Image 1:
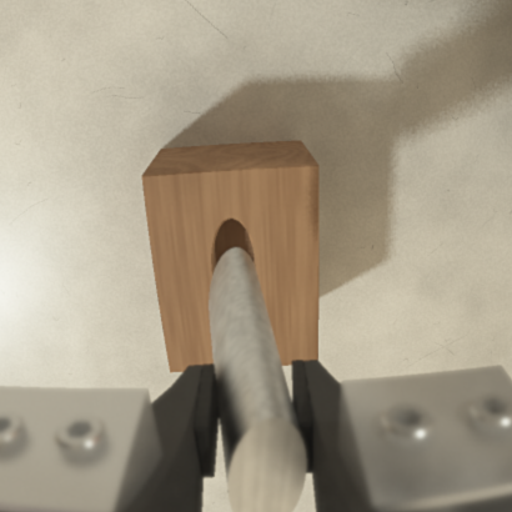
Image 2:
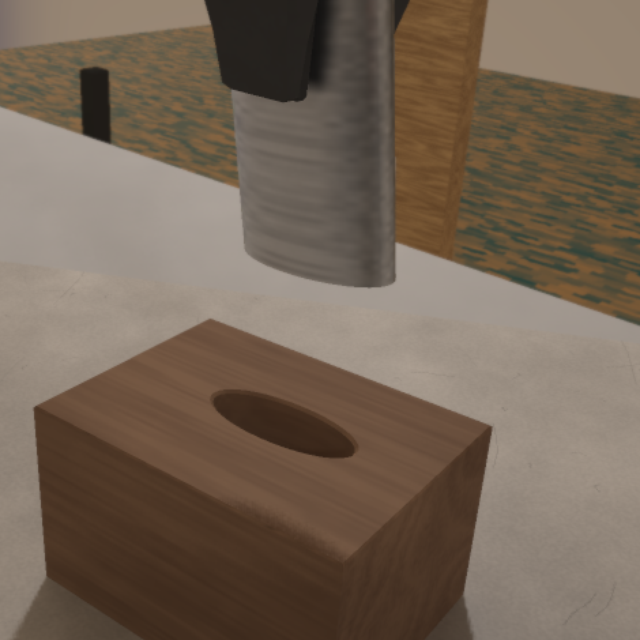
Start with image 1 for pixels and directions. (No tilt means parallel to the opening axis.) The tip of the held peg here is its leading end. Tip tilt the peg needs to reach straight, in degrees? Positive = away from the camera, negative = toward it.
+4°
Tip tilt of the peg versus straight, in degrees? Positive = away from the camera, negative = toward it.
-4°
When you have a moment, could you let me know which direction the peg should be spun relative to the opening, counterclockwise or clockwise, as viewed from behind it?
Counterclockwise
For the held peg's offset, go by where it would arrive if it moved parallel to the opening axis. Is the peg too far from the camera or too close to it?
Too close to the camera, by 4.4 mm.
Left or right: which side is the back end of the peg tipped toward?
Right
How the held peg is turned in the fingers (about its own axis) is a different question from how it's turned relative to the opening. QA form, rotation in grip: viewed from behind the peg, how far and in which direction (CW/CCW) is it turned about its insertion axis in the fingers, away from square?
6° CW
